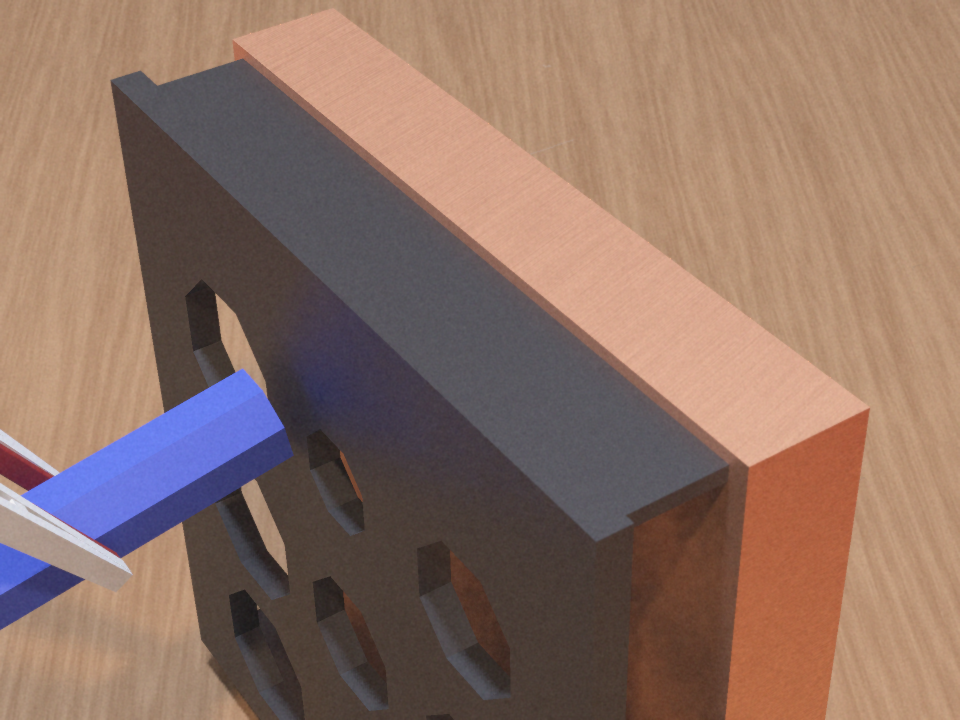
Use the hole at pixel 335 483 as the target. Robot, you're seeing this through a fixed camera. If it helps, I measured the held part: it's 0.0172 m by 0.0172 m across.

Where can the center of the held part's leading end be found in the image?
(264, 413)

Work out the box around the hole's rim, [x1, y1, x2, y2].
[307, 430, 364, 535]

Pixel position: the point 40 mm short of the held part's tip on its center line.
(58, 533)

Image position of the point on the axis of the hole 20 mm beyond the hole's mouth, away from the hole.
(229, 529)

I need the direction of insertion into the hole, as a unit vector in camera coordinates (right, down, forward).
[0.83, -0.35, 0.43]

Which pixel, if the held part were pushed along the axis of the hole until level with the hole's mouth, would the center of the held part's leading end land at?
(280, 407)

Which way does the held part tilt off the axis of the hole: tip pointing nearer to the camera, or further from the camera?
Nearer

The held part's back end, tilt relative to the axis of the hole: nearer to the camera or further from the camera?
Further

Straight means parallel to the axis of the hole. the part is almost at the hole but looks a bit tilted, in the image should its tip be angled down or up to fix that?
its tip should be angled down.

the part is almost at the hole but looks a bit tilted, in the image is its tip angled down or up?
its tip is angled up.

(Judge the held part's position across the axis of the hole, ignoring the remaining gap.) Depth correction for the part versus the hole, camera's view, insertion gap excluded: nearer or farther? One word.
nearer

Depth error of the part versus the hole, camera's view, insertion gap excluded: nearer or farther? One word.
farther
